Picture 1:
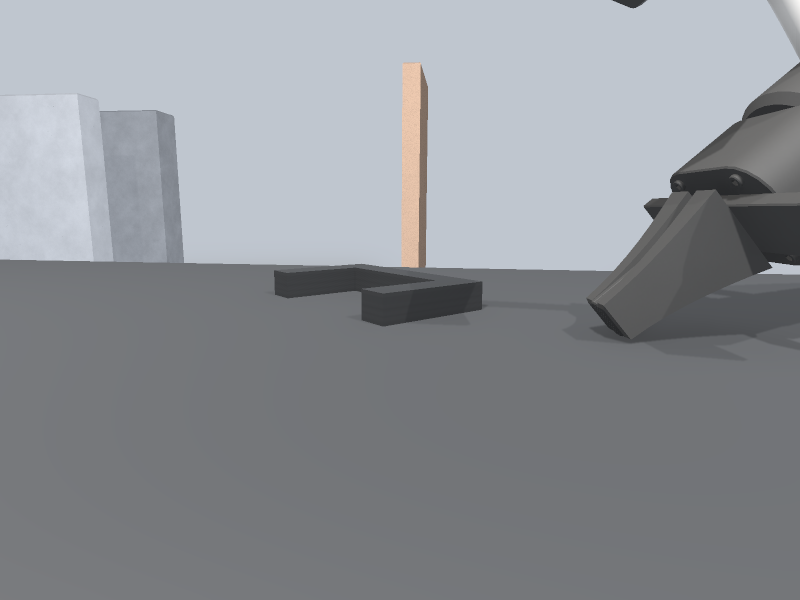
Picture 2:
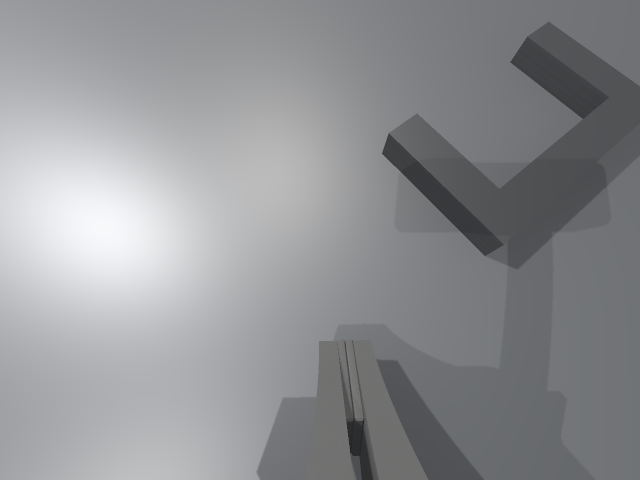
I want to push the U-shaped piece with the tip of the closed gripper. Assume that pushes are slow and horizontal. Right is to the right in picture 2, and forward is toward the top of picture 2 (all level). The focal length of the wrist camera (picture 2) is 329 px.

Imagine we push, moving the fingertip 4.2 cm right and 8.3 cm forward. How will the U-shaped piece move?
It slides, and turns clockwise by about 15° (seen from above).
